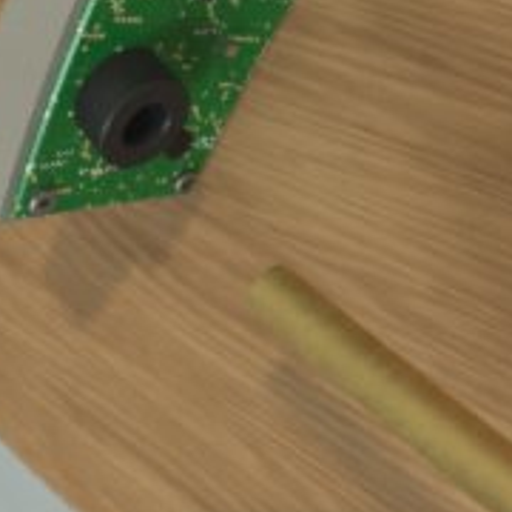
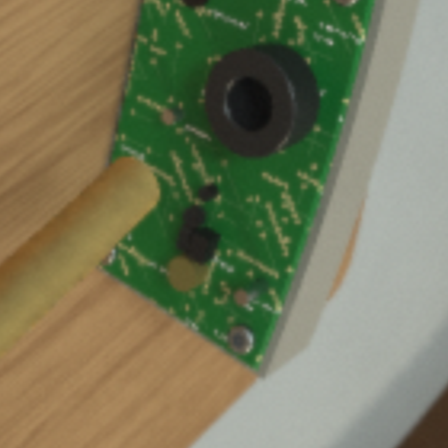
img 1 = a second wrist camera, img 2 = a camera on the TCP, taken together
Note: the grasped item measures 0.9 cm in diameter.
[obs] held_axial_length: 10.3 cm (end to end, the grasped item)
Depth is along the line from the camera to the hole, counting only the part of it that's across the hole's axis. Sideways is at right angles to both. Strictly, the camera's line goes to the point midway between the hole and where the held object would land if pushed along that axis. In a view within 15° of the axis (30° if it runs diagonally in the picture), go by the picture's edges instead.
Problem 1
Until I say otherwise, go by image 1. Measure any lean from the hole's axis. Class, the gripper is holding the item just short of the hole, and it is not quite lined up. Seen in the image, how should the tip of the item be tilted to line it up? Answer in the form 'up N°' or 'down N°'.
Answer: up 6°
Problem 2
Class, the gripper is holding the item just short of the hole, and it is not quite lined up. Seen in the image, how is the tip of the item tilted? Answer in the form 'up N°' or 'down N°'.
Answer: down 6°
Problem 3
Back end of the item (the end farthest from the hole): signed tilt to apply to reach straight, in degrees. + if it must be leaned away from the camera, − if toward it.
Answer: 16°
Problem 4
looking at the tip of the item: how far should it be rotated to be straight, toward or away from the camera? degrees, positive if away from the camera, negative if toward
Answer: -16°
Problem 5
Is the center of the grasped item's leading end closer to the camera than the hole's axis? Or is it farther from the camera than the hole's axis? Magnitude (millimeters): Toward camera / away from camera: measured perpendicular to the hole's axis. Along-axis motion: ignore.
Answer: 7 mm closer
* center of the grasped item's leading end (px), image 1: [272, 290]
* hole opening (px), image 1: [146, 126]
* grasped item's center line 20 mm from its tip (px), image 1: [354, 359]
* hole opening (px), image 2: [247, 104]
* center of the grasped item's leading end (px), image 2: [133, 184]
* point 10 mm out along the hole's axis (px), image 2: [221, 113]
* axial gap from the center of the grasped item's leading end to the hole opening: 45 mm
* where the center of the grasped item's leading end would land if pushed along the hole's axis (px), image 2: [272, 131]
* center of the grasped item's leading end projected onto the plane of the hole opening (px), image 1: [125, 115]
